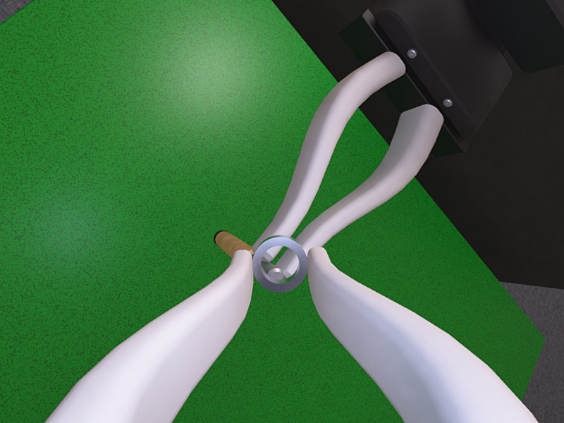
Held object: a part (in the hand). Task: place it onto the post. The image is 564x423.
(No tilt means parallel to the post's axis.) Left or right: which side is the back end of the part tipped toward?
Left
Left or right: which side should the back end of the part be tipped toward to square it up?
Right
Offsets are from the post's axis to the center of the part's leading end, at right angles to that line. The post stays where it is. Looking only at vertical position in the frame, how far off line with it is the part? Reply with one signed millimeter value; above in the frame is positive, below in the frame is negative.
+8.6 mm
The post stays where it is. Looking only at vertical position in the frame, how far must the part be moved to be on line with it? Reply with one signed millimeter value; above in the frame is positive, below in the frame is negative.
-8.6 mm
